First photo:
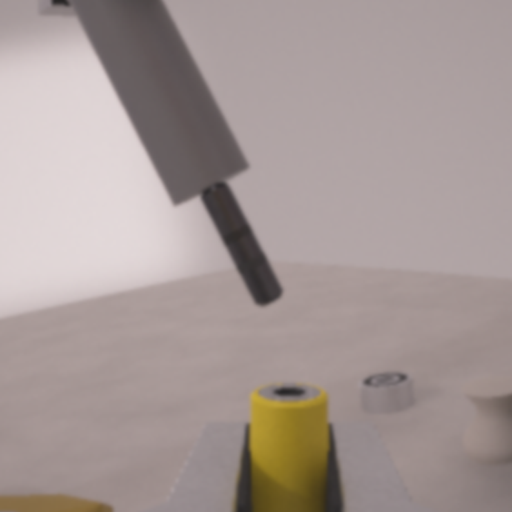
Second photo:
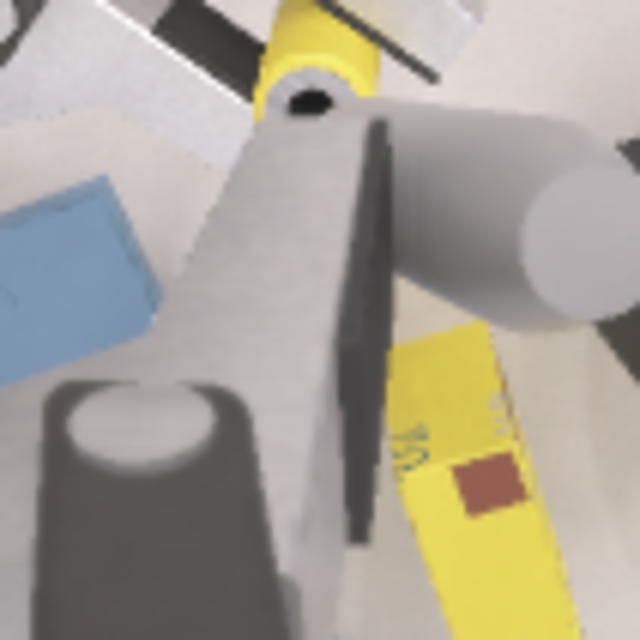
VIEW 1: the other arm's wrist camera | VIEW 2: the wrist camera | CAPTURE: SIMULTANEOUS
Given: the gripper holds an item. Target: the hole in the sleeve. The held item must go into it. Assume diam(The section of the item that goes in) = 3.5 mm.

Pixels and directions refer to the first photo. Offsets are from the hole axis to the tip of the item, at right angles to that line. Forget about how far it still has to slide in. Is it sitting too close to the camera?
No
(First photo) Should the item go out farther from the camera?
No
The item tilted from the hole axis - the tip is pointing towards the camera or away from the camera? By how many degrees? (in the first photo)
0 degrees
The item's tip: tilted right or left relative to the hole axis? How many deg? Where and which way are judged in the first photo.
Right, 27 degrees
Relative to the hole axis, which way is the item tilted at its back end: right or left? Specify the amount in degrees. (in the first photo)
Left, 27 degrees
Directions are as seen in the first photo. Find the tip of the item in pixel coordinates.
[271, 301]
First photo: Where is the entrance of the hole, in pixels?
[289, 392]
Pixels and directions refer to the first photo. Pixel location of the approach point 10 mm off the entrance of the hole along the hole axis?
[289, 302]
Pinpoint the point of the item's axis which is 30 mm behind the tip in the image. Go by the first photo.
[145, 58]
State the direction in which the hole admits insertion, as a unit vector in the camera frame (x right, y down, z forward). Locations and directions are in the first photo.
[0.00, 0.98, 0.21]
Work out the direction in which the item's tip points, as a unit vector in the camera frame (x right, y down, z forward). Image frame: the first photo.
[0.45, 0.87, 0.18]
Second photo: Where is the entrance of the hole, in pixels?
[312, 112]
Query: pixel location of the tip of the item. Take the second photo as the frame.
[328, 160]
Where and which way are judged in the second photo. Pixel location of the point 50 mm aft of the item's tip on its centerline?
[559, 231]
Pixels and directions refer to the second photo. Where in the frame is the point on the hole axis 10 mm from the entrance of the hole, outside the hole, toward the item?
[301, 174]
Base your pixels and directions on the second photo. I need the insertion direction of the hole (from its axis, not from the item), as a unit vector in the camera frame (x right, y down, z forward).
[-0.01, -0.29, 0.96]
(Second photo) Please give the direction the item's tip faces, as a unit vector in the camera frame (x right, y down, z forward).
[-0.27, 0.10, 0.96]
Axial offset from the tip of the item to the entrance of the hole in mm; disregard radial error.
10.0 mm
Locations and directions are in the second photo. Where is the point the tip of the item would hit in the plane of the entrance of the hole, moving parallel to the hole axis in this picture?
[337, 98]
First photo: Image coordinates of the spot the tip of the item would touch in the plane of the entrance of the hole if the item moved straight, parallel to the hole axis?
[272, 389]
